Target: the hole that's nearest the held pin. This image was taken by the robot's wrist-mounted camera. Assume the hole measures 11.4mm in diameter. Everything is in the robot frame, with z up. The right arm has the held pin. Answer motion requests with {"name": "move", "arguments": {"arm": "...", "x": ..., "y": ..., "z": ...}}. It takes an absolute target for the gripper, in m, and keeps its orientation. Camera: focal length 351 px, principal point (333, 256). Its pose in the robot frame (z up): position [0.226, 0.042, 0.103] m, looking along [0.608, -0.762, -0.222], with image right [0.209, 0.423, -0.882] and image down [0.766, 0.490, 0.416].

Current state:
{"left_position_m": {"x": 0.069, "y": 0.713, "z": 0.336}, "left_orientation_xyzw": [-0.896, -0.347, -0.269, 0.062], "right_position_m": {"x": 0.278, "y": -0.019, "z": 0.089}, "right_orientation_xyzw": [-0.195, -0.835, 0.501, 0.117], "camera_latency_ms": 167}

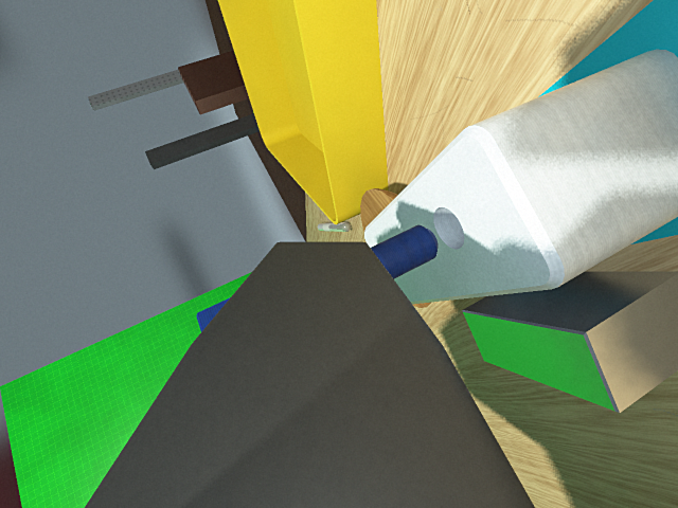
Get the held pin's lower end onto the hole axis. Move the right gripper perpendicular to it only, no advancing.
{"name": "move", "arguments": {"arm": "right", "x": 0.278, "y": -0.020, "z": 0.089}}
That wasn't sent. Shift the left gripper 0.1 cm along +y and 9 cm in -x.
{"name": "move", "arguments": {"arm": "left", "x": -0.021, "y": 0.714, "z": 0.336}}
